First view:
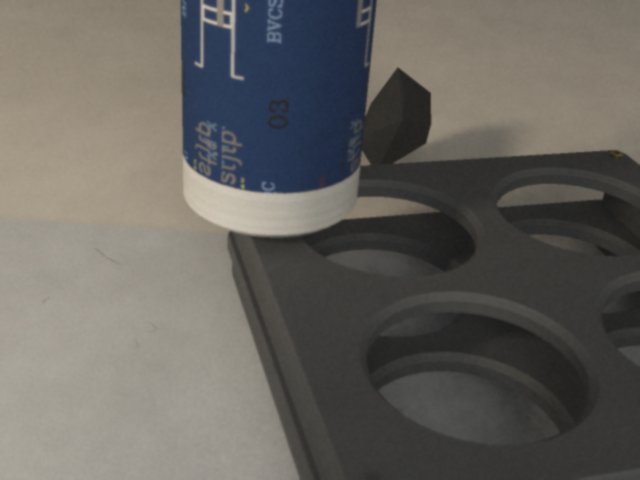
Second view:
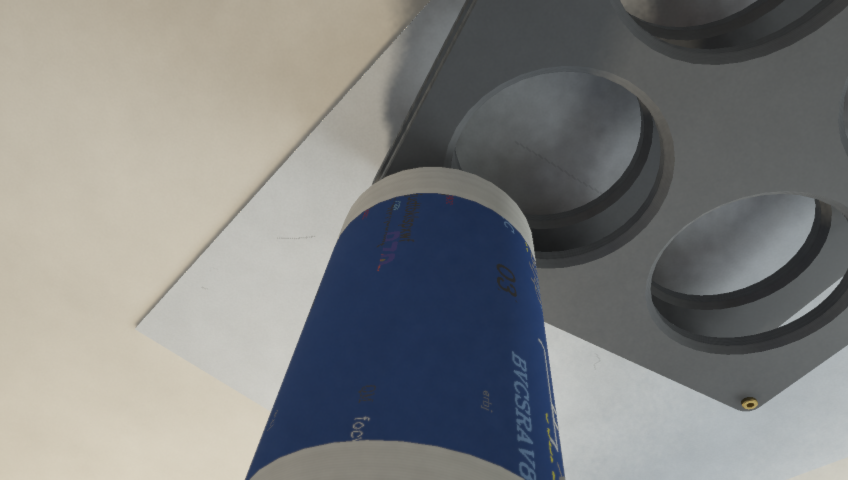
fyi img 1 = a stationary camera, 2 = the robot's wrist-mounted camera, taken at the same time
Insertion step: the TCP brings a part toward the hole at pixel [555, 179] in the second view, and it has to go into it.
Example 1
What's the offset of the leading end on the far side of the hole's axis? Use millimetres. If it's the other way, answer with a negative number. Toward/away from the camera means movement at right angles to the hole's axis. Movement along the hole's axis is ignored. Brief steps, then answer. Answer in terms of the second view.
The second view: leading end at [436, 249], hole at [555, 179]
The first view: leading end at [270, 195], hole at [389, 223]
Let g be the gap along the axis, d the offset away from the second view's camera, and s the offset to the right in the second view
s ≈ -33.4 mm
In the second view it looks 11.4 mm out along the axis: 0.48 g + 0.85 d + 0.2 s = 11.4
In the first view it looks 4.2 mm out along the axis: 0.87 g - 0.4 d - 0.28 s = 4.2
Solving: g = 3.1 mm, d = 19.5 mm
=> 19.5
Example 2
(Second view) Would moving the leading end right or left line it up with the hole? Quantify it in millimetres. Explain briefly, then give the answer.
Leading end at [436, 249], hole at [555, 179]
Gap along the axis ≈ 3.0 mm
Pushed straight in, it lands at [437, 243]
Its miss has a component of 120.0 px left
Scale that way ≈ 3.59 px/mm
Offset = 120.0 / 3.59 = 33.4 mm
=> Right, 33.4 mm
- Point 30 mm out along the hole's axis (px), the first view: [400, 136]
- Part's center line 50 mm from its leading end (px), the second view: [420, 383]
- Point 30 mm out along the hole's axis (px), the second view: [570, 243]
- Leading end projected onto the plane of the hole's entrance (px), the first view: [270, 204]
